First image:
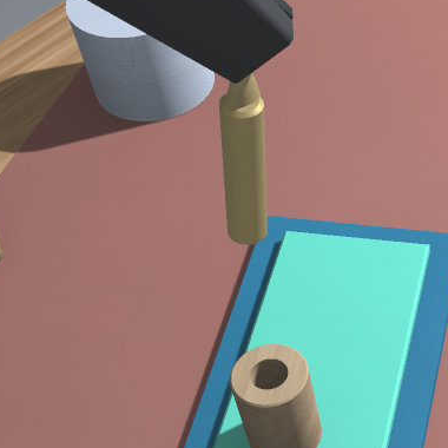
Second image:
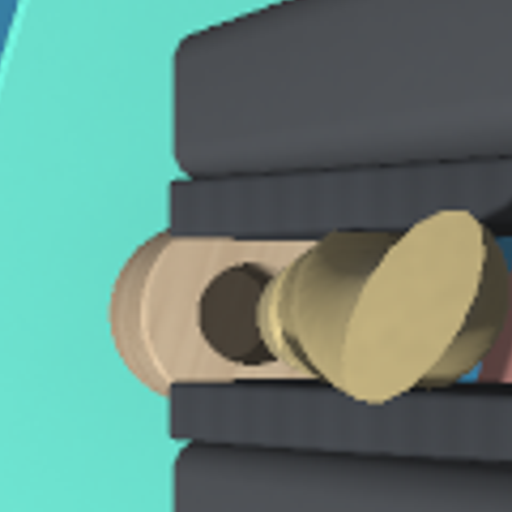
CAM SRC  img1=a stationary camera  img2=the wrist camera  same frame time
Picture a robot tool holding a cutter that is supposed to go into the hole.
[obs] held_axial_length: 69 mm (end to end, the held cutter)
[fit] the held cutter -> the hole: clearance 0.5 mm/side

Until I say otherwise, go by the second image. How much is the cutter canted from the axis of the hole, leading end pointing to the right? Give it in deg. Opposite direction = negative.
+8

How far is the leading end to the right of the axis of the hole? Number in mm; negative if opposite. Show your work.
Leading end at [320, 315], hole at [252, 314]
Gap along the axis ≈ 43.6 mm
Pushed straight in, it lands at [213, 314]
Its miss has a component of 38.9 px to the left
Scale that way ≈ 13.51 px/mm
Offset = 38.9 / 13.51 = 2.9 mm
Answer: -2.9

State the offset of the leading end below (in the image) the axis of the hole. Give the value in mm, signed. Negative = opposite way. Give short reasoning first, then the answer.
Leading end at [320, 315], hole at [252, 314]
Gap along the axis ≈ 43.6 mm
Pushed straight in, it lands at [213, 314]
Its miss has a component of 0.4 px toward the bottom of the picture
Scale that way ≈ 12.66 px/mm
Offset = 0.4 / 12.66 = 0.0 mm
Answer: 0.0
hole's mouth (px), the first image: [269, 374]
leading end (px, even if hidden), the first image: [247, 233]
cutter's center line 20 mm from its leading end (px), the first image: [243, 152]
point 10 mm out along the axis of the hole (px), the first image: [261, 345]
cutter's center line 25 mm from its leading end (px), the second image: [341, 313]
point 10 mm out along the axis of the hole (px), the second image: [274, 314]
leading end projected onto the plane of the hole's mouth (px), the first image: [282, 372]
